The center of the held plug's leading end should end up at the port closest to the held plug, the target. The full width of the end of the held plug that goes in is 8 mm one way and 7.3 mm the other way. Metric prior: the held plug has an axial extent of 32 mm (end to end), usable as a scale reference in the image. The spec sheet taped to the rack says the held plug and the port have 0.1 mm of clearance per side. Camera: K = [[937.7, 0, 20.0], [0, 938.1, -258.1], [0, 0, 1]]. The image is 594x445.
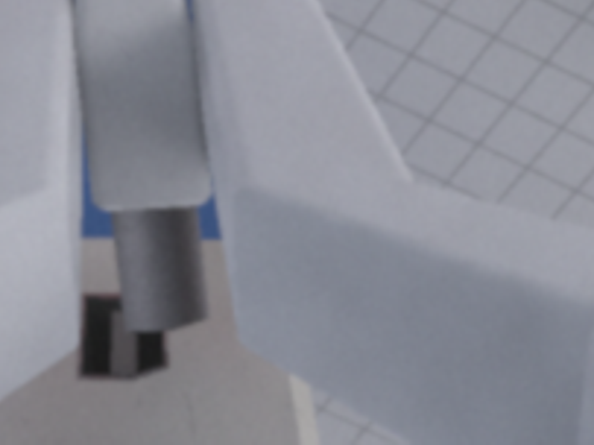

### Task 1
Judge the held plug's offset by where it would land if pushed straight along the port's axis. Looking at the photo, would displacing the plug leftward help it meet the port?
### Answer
Yes

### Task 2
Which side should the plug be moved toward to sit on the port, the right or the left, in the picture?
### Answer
left

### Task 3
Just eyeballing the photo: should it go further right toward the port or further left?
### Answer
It should go further left.

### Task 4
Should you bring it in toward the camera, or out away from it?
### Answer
Out away from it

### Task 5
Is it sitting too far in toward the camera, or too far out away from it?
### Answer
Too far in toward the camera

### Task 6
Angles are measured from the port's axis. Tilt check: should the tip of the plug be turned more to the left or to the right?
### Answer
left

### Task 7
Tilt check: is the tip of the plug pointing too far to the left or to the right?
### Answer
right

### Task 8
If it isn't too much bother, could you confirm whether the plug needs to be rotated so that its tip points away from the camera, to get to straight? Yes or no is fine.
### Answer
Yes
